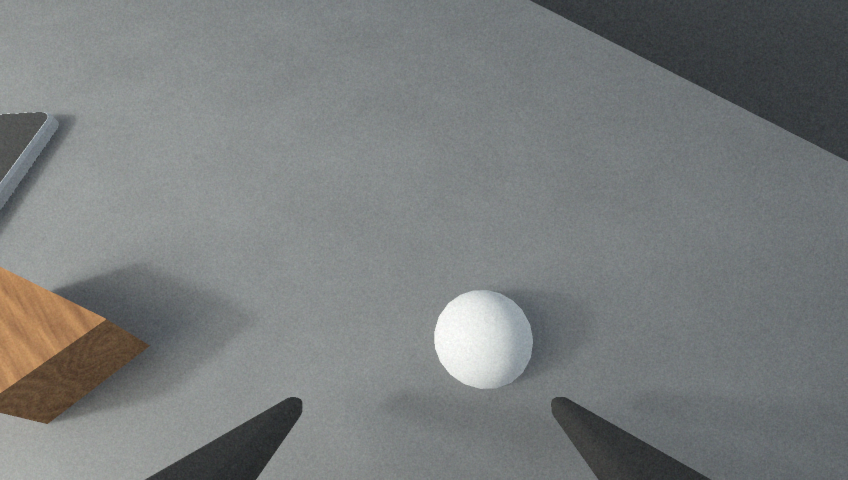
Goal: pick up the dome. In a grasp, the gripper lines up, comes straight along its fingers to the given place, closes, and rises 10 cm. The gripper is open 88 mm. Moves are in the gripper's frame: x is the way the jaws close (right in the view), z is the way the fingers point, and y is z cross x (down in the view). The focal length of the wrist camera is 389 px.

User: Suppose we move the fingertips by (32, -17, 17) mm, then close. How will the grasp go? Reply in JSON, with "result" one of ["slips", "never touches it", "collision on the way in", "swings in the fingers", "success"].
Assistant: {"result": "slips"}

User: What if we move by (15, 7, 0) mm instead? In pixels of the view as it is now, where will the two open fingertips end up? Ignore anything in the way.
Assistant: (344, 427) and (593, 427)
